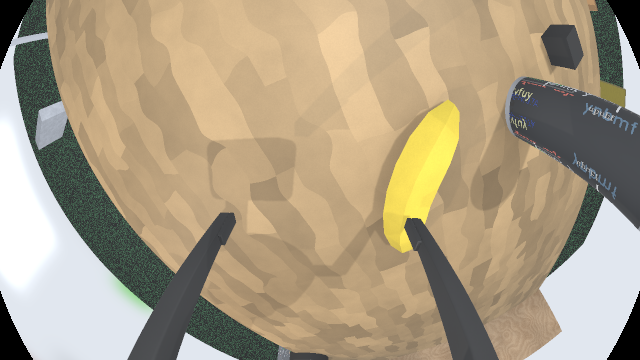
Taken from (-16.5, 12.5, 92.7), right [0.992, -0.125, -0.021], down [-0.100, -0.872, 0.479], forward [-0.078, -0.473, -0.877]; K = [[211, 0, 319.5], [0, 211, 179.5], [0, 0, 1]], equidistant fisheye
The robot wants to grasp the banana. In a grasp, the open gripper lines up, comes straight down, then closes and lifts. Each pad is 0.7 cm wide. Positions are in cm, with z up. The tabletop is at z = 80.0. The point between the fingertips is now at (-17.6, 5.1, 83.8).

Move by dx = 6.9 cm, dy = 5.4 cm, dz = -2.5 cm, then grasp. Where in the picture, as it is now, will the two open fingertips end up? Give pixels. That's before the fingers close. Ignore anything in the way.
(345, 96) and (487, 117)

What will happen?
It slips out as the fingers close.

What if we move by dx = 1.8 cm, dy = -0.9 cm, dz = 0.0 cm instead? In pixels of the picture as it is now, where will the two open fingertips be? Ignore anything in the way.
(268, 227) and (430, 228)
